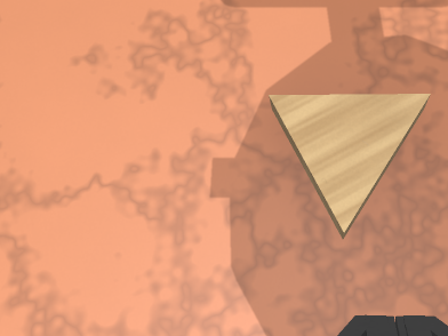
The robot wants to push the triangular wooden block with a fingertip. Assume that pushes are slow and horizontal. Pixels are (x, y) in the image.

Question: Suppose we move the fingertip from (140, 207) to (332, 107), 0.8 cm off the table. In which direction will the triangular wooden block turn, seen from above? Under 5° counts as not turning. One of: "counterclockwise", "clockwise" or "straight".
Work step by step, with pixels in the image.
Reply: In the image, it goes mostly right.
The center of mass is at (347, 144).
The push's line passes above the center of mass.
Pushing right, above the center of mass, turns it clockwise.
Answer: clockwise
